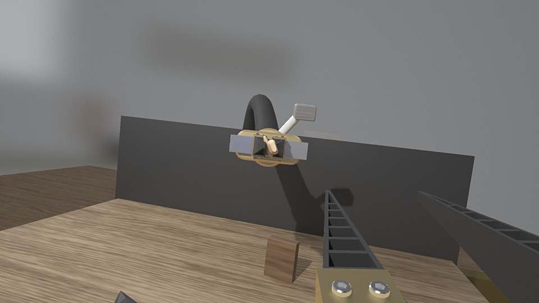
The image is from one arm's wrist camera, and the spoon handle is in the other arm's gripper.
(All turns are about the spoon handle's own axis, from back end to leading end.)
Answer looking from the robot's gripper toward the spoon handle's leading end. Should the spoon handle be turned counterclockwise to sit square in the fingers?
Yes
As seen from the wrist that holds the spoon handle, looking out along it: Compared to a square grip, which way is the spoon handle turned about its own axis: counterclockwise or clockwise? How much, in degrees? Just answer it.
Clockwise, 25.9°
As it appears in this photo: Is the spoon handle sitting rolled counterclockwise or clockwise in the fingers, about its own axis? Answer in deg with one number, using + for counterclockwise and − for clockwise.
25.9
